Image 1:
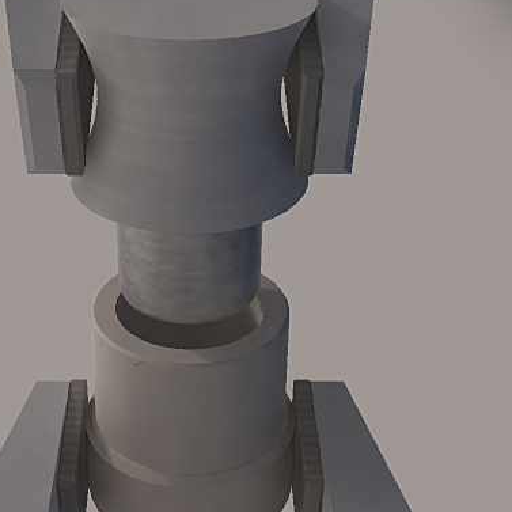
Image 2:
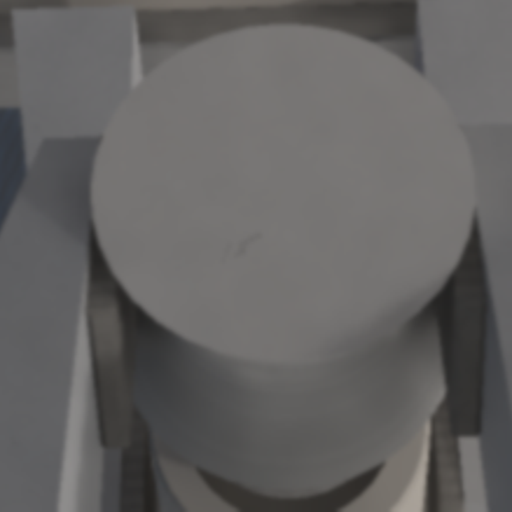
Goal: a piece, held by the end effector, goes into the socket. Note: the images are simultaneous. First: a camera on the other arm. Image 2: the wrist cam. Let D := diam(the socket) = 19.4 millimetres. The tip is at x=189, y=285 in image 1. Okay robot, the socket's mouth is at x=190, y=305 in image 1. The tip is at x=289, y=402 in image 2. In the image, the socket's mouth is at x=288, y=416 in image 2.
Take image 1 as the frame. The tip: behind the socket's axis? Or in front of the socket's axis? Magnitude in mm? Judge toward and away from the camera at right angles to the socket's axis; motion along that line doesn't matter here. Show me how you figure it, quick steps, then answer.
Image 1: tip at x=189, y=285, socket at x=190, y=305
Image 2: tip at x=289, y=402, socket at x=288, y=416
Let g be the gap along the axis, d the offset away from image 1's camera, and s the offset to the right in image 1
s ≈ -0.1 mm
In image 1 it looks 2.5 mm out along the axis: 0.84 g + 0.55 d = 2.5
In image 2 it looks 1.2 mm out along the axis: 0.41 g - 0.91 d = 1.2
Solving: g = 3.0 mm, d = 0.0 mm
So: 0.0 mm
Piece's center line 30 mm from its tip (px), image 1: x=189, y=65
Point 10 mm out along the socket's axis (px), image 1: x=190, y=238
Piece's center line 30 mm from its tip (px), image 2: x=284, y=235
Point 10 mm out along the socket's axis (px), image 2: x=287, y=367
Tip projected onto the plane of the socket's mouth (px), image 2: x=289, y=417
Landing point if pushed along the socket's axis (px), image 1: x=189, y=305
